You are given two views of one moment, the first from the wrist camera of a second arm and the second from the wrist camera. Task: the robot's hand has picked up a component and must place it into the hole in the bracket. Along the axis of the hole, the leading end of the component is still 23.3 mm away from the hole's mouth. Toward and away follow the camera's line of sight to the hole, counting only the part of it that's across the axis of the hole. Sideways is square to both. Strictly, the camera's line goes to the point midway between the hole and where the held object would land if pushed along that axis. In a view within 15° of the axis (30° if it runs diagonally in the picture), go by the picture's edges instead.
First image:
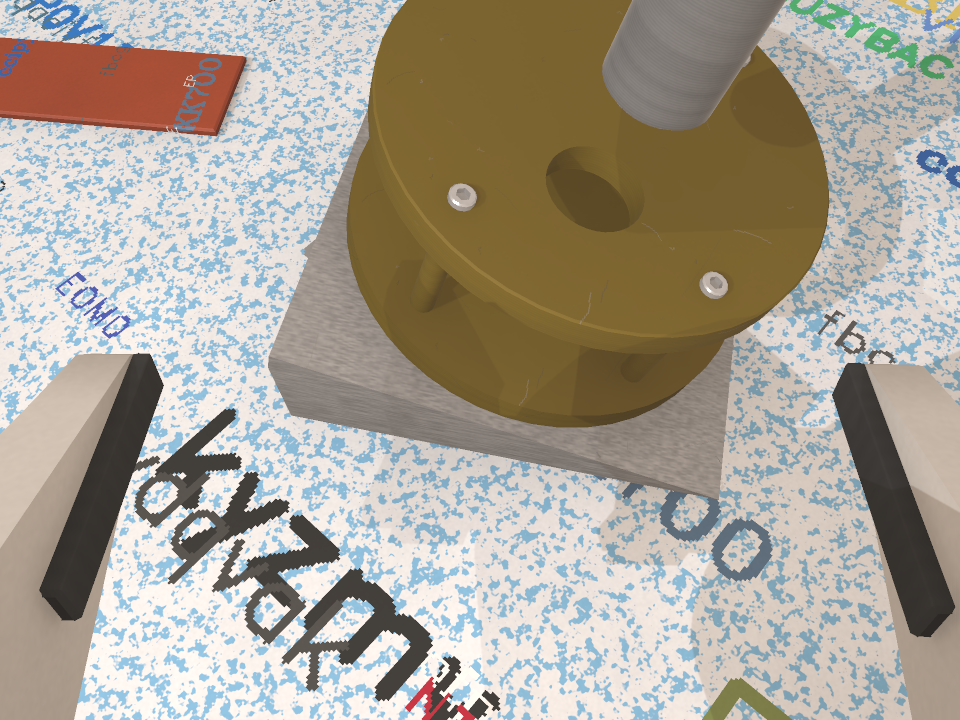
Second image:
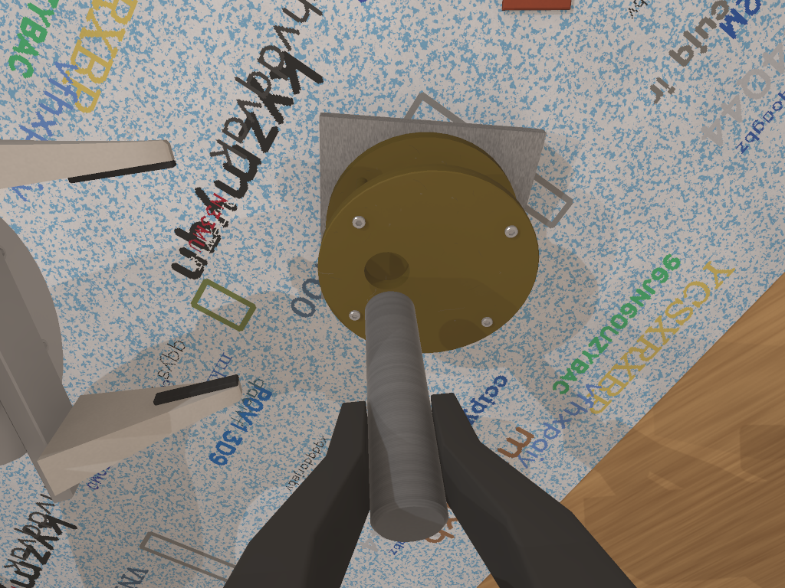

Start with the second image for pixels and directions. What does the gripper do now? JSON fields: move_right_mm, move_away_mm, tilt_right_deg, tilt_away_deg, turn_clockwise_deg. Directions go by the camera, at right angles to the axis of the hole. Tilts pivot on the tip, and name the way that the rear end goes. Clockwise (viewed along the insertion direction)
{"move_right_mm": -0.7, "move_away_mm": -0.4, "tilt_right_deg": -3, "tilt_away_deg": 1, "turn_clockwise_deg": 0}
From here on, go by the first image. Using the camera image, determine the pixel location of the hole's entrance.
[595, 188]
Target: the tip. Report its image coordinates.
[655, 90]
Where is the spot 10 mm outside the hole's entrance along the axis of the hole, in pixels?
[618, 150]
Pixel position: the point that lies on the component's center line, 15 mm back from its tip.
[701, 7]
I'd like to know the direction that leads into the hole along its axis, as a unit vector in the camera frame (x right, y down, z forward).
[-0.25, 0.43, 0.87]
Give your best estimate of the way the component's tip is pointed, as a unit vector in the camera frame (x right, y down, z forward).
[-0.24, 0.47, 0.85]
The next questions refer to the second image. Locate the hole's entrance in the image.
[387, 271]
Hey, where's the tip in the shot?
[389, 309]
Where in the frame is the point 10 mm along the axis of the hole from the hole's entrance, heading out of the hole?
[387, 286]
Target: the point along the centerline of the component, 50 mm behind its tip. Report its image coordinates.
[400, 424]
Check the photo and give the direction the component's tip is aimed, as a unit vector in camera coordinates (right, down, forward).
[-0.06, -0.59, 0.80]
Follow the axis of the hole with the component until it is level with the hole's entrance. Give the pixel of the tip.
[388, 272]
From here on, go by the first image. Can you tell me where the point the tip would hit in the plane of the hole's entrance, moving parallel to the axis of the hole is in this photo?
[598, 185]
